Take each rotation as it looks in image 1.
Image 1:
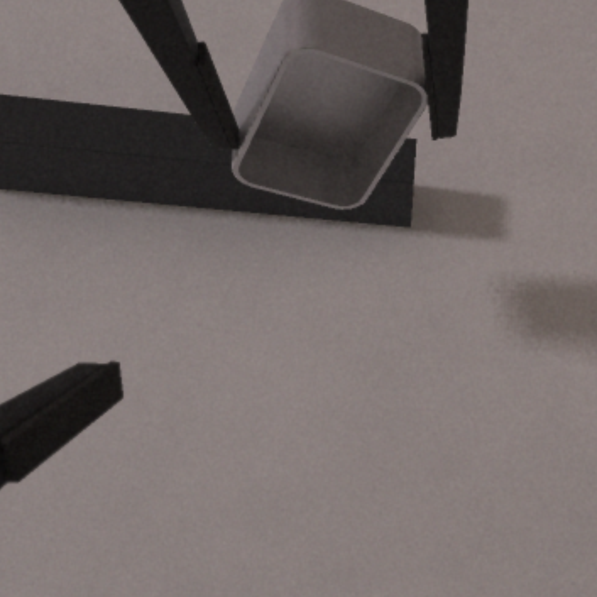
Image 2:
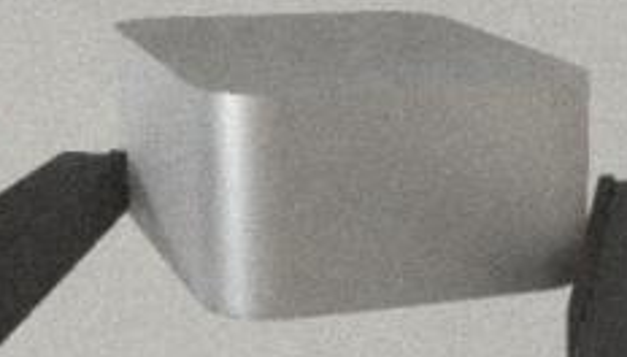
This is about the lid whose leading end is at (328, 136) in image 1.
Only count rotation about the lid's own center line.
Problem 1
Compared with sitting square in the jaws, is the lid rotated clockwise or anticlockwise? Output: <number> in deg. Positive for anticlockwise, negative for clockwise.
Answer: -29

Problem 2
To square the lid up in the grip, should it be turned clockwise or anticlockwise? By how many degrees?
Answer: Anticlockwise, 29 degrees

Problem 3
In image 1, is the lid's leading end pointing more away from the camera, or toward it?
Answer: Toward
